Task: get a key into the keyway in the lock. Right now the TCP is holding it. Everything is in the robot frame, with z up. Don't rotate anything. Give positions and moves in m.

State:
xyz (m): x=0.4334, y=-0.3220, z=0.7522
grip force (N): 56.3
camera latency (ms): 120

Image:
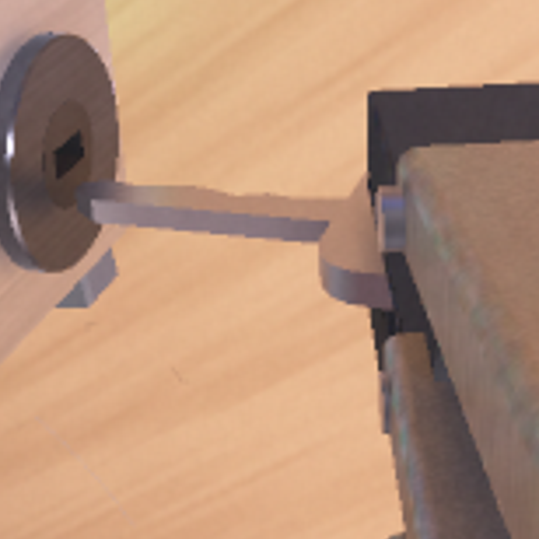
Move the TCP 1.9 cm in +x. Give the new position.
x=0.4524, y=-0.3220, z=0.7522
